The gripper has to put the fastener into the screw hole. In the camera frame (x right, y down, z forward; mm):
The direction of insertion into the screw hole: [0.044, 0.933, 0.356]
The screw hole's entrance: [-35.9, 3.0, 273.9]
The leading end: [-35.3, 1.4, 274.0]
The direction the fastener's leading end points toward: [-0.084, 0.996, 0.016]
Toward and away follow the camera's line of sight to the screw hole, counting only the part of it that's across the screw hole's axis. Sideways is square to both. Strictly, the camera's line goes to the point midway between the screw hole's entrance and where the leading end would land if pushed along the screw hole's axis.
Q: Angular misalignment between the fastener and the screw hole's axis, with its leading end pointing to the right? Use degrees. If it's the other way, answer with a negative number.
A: -10
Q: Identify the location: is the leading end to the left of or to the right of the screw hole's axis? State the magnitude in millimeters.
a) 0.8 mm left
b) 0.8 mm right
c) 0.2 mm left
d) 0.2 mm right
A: b
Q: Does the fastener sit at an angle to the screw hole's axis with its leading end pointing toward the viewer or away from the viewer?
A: Toward
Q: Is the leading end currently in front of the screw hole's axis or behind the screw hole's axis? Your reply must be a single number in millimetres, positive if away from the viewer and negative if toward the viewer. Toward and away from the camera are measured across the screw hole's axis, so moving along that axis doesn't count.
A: +0.6
